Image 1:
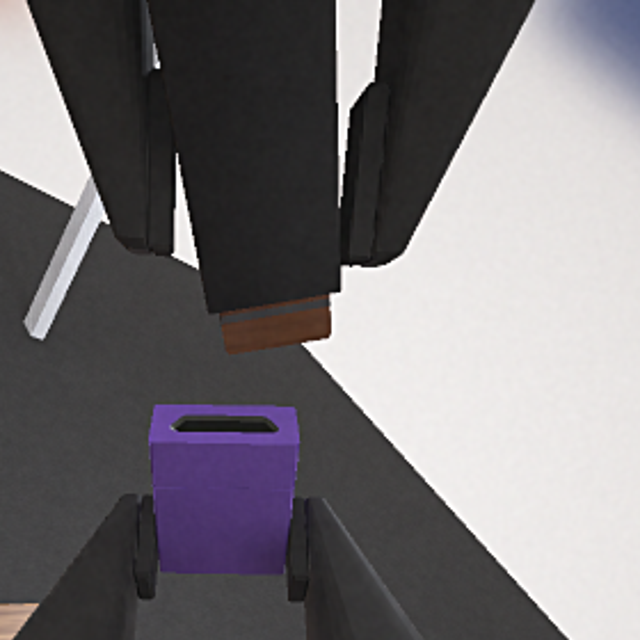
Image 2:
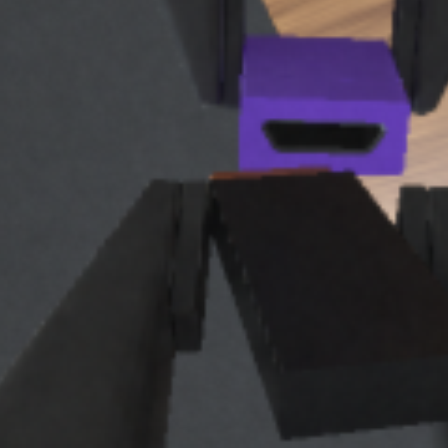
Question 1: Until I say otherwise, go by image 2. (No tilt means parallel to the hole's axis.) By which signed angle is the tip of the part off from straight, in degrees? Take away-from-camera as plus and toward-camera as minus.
+3°
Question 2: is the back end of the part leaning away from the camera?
no
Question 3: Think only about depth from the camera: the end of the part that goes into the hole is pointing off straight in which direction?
Away from the camera
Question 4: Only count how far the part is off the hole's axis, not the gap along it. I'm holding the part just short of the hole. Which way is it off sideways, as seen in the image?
Left.
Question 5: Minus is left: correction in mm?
6 mm
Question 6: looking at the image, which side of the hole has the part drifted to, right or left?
left
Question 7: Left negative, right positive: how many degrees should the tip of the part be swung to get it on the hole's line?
11°
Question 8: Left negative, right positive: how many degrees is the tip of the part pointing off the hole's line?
-11°
